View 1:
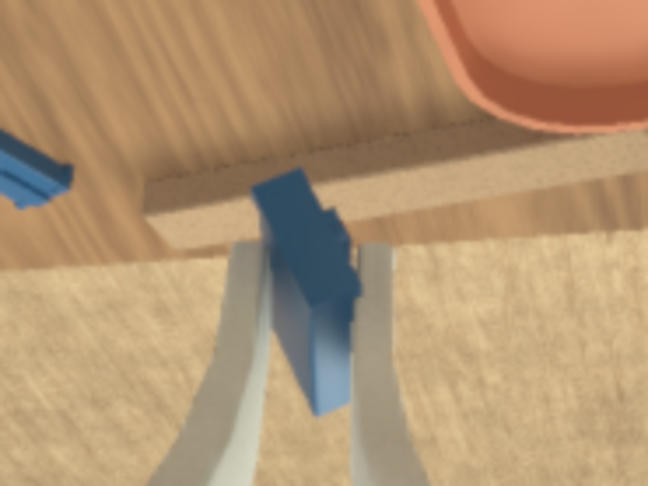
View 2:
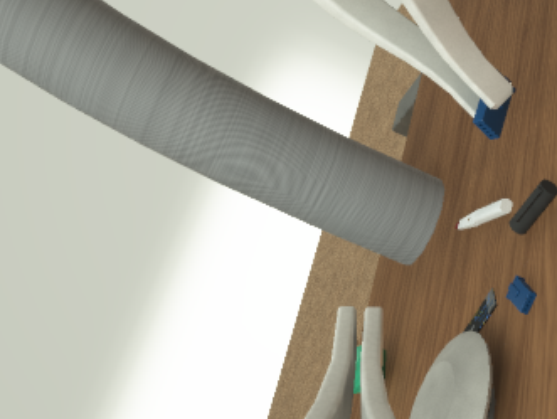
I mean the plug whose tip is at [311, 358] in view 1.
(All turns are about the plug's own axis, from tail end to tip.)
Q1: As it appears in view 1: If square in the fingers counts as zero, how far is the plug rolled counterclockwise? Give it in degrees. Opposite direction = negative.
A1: +27
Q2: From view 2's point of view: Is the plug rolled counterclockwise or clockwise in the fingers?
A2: clockwise
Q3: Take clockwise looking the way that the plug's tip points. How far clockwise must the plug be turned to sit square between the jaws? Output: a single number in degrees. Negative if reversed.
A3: +27
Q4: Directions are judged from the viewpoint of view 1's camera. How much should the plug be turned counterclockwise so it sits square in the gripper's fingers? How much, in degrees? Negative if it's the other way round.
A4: -27
